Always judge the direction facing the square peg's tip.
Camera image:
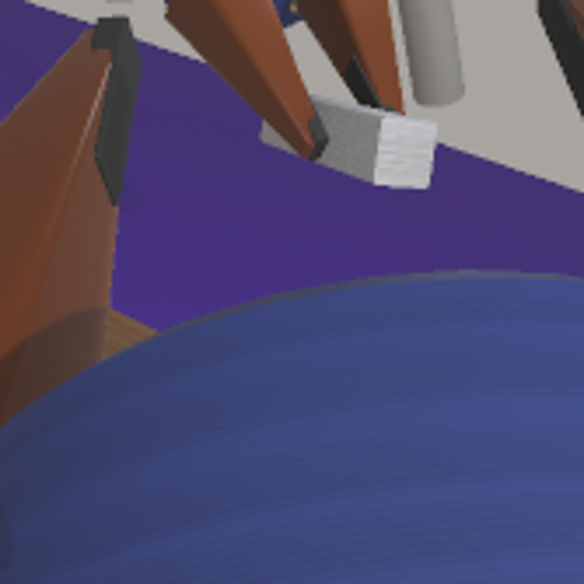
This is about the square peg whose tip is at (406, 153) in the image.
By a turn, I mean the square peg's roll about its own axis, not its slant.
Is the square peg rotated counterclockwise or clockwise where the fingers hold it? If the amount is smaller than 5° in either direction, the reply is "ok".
clockwise
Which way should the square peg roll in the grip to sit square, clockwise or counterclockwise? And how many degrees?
14° counterclockwise
